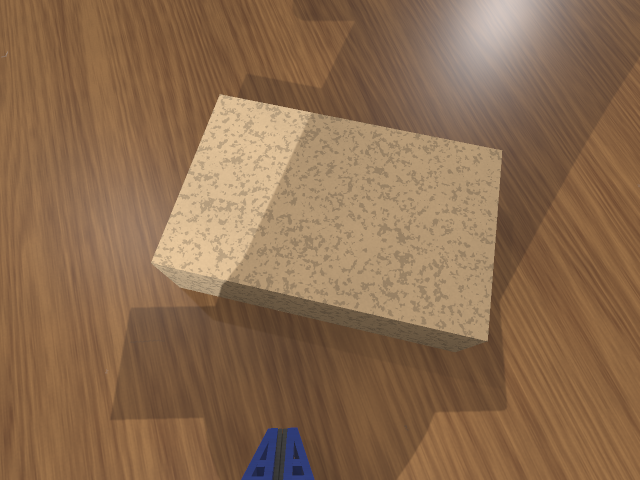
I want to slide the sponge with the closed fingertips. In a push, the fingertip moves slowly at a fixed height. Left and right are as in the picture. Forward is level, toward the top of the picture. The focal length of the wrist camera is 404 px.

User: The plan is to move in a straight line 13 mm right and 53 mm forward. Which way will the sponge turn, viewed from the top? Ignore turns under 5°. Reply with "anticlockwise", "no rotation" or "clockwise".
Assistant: no rotation

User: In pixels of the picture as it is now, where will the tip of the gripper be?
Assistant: [321, 276]

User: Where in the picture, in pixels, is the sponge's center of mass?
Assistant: [335, 221]
